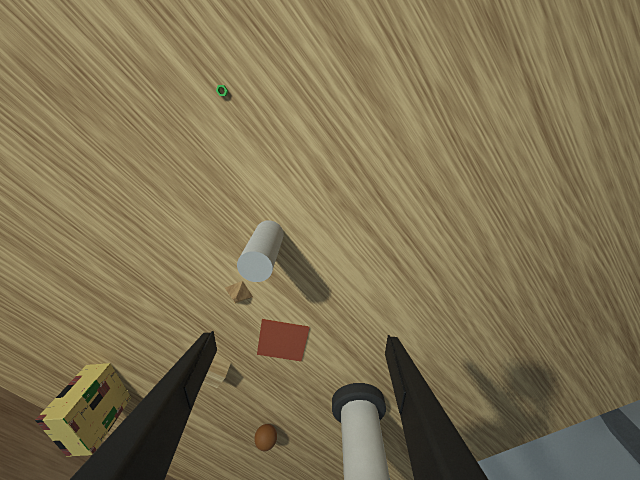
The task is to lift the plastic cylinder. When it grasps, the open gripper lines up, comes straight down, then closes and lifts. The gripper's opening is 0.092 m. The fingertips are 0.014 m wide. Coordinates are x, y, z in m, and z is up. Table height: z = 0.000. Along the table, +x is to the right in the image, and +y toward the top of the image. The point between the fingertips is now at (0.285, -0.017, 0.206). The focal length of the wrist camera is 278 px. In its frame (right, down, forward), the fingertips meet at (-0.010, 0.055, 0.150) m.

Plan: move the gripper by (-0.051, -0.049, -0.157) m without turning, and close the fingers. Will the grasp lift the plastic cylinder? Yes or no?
No

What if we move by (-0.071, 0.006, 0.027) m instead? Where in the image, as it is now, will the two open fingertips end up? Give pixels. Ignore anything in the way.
(35, 374) and (240, 378)

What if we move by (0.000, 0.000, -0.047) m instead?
(239, 289) and (372, 292)

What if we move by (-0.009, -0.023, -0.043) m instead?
(229, 318) and (357, 321)

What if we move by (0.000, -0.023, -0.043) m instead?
(242, 319) and (370, 322)
